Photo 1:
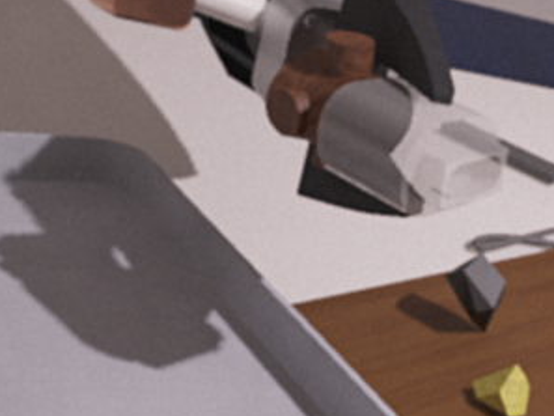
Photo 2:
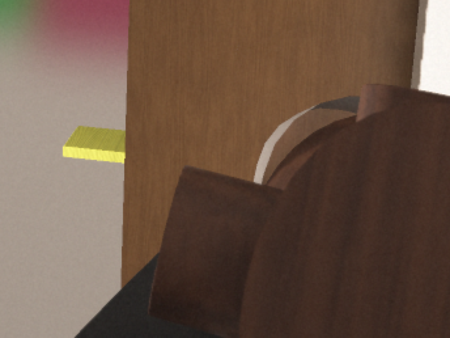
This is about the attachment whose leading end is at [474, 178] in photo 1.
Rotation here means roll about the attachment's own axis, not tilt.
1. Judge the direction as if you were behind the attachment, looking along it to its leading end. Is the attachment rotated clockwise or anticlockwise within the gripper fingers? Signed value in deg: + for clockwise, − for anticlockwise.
9.2

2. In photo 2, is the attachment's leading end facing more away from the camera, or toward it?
Away

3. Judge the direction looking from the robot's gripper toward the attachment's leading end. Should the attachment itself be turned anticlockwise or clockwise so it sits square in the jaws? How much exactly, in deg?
9.2 degrees anticlockwise

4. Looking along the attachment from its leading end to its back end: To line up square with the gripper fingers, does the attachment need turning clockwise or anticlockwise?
Clockwise
